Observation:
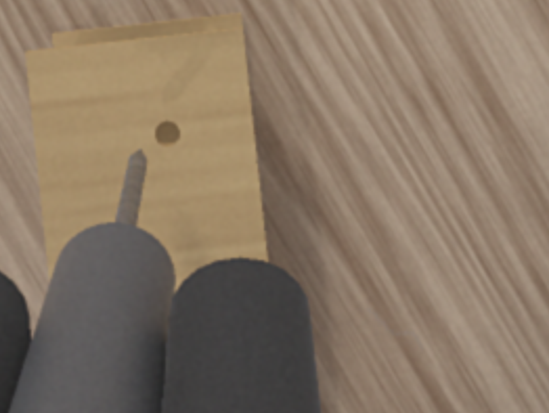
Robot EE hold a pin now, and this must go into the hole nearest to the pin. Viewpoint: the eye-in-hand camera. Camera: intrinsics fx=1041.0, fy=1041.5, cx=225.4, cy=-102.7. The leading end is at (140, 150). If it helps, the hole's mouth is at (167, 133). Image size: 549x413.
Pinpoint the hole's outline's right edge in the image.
(180, 133)

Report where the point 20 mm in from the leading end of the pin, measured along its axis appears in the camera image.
(124, 229)

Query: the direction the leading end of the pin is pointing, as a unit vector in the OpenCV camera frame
[0.00, -0.15, 0.99]

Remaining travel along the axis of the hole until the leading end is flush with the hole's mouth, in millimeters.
Can't tell exactly from nearly end-on: about 0 to 15 mm. A look from the side would settle it.

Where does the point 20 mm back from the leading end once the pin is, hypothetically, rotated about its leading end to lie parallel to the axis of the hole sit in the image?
(122, 196)

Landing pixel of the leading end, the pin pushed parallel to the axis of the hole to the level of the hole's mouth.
(145, 136)

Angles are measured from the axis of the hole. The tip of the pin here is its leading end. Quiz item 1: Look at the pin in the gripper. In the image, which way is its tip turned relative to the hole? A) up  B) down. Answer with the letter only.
A
